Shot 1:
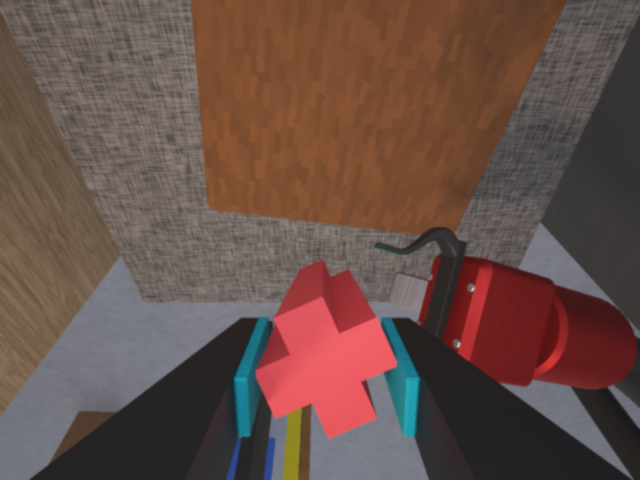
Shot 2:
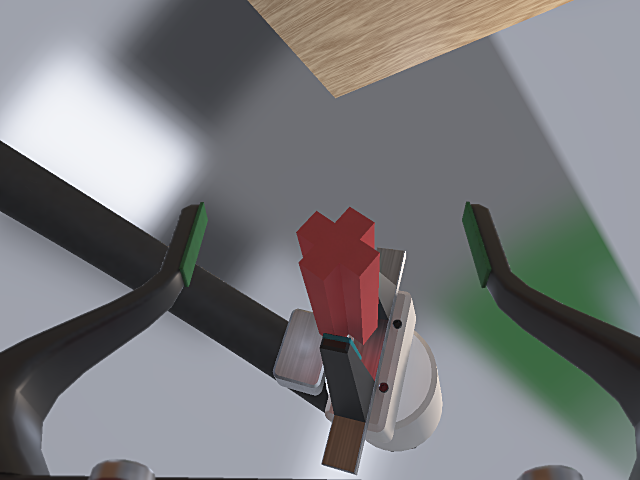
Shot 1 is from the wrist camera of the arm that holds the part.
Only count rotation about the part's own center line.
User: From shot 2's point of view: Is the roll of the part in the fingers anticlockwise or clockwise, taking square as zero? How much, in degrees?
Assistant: 24° clockwise
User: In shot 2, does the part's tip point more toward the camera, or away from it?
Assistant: Toward
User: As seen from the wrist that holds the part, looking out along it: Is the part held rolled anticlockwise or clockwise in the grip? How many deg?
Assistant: 24° anticlockwise
